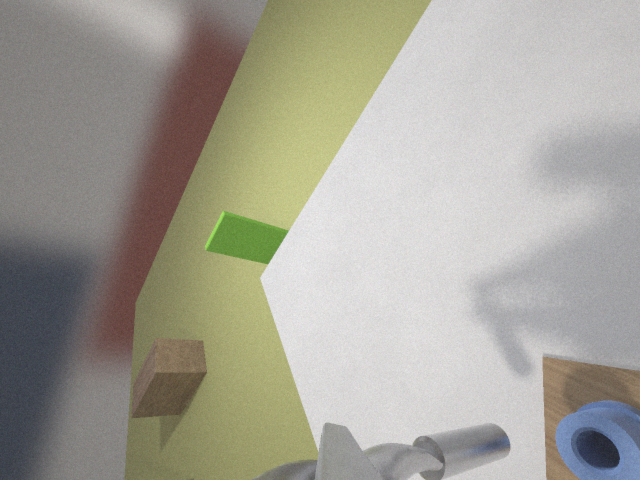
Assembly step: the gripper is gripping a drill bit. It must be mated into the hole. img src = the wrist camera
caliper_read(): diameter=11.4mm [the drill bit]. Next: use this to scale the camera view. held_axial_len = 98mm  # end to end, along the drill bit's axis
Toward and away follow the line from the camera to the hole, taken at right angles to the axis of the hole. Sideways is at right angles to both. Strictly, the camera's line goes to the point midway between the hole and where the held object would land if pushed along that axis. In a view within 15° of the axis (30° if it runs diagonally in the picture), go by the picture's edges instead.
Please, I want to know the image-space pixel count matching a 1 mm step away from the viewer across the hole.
3.0
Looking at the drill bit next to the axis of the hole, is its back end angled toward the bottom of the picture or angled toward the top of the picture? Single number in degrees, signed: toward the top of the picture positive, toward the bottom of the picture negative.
0
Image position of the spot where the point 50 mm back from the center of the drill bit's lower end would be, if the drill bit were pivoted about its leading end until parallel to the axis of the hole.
[413, 462]
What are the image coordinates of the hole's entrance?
[596, 450]
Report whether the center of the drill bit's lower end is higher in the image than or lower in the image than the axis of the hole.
Higher
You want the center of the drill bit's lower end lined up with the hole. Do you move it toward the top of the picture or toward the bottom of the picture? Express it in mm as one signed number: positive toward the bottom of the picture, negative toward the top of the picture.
12.1
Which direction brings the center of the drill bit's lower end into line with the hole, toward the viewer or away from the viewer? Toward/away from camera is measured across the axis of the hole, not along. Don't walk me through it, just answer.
Toward
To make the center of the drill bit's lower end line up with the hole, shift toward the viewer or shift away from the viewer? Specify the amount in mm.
Toward, 21.8 mm
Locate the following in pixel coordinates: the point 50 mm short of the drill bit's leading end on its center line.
[413, 462]
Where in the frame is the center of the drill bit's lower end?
[495, 440]
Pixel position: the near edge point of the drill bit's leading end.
[505, 436]
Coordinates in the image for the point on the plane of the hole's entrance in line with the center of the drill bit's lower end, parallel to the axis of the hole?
[518, 433]
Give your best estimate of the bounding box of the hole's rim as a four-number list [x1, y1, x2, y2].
[575, 430, 618, 471]
